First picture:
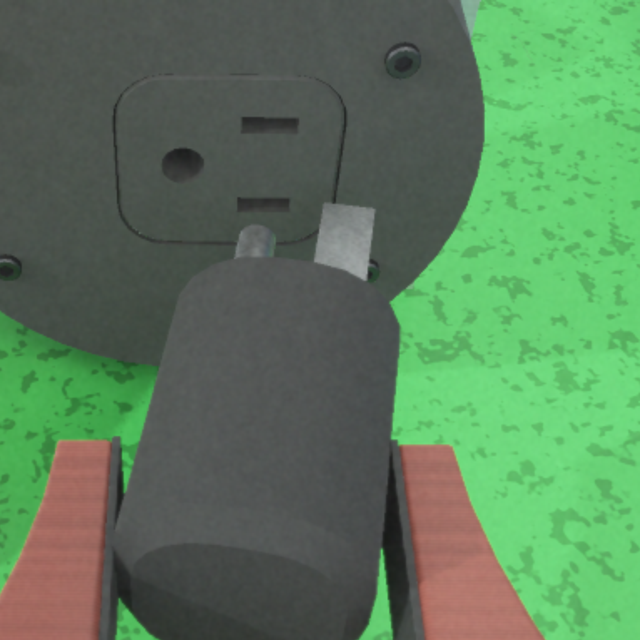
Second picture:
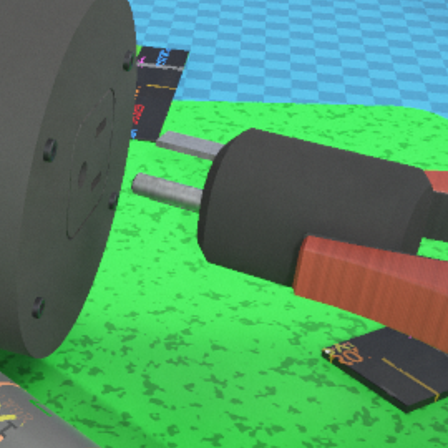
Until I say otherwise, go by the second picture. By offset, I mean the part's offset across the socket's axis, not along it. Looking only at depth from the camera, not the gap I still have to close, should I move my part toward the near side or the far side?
Toward the near side.
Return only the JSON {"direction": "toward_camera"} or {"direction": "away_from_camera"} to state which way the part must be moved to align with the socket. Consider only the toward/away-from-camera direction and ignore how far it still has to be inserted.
{"direction": "toward_camera"}
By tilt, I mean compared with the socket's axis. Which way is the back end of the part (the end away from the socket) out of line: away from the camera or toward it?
Toward it
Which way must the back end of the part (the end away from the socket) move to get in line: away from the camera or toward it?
Away from the camera
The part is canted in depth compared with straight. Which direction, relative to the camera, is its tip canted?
Away from the camera
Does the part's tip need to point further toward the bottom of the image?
Yes
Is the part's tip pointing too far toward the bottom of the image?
No
